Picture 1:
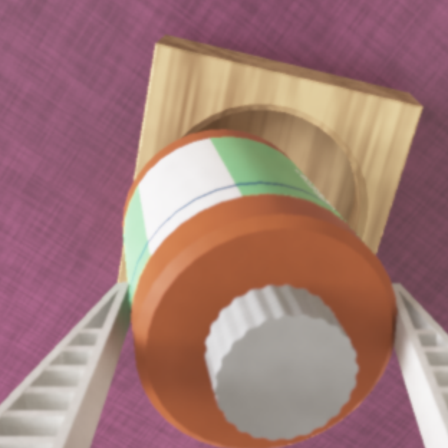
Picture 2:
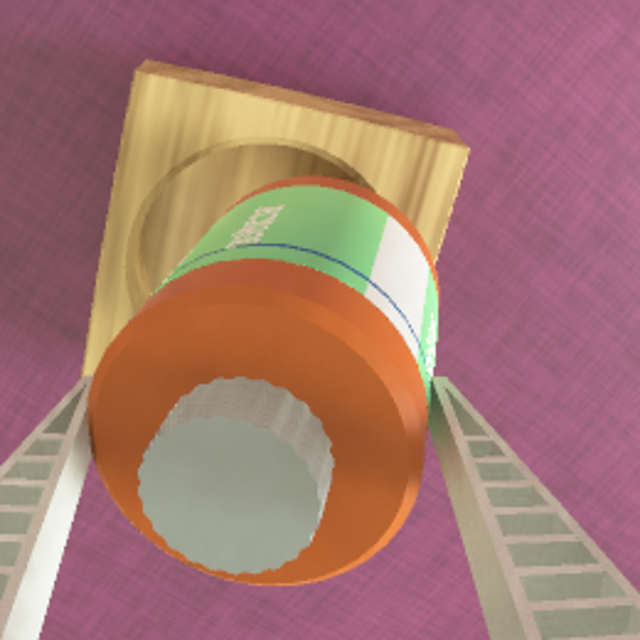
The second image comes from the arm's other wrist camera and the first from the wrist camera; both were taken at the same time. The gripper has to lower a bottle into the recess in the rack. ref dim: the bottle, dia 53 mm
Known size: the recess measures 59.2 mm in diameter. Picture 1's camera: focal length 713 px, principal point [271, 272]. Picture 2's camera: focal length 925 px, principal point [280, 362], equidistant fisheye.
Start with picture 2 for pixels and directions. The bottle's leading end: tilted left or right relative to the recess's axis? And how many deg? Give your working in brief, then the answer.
Leading end at [317, 292]
50 mm back along its center line: [272, 396]
If it were straight, that would be at [332, 399]
The difference has a component of 59.9 px left
At about 5.93 px/mm, that's 59.9 / 5.93 = 10.1 mm
Its tail end leans asin(10.1 / 50) = 12° that way, so its leading end points right
=> Right, 12°
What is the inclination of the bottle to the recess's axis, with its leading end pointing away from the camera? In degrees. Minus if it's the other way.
+1
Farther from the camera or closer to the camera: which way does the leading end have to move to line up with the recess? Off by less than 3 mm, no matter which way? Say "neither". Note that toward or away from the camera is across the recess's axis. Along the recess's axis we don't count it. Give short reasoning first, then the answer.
Picture 2: leading end at [317, 292], recess at [263, 272]
Picture 1: leading end at [218, 221], recess at [261, 211]
Let g be the gap along the axis, d the offset away from picture 2's camera, and s the offset to the right in picture 2
s ≈ 11.9 mm
In picture 2 it looks 4.1 mm out along the axis: 0.34 g + 0.94 d - 0.08 s = 4.1
In picture 1 it looks 2.7 mm out along the axis: 0.34 g - 0.94 d + 0.06 s = 2.7
Solving: g = 10.3 mm, d = 1.6 mm
=> neither
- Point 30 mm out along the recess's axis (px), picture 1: [261, 251]
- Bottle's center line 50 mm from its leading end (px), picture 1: [253, 300]
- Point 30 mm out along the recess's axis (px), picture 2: [262, 324]
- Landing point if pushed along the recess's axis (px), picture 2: [315, 276]
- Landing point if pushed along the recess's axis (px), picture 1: [220, 208]
